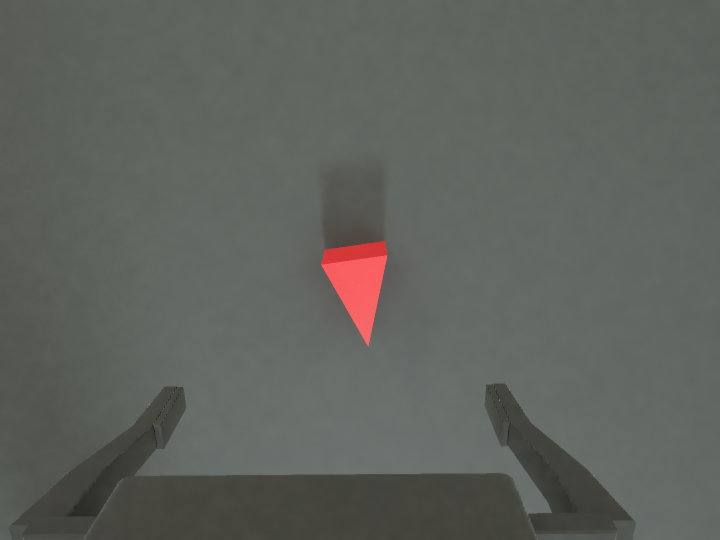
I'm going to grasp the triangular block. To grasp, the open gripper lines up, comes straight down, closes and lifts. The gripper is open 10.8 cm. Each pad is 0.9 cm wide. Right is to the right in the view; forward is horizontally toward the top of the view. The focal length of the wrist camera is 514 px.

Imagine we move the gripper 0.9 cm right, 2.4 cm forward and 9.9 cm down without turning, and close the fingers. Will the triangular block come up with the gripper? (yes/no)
yes
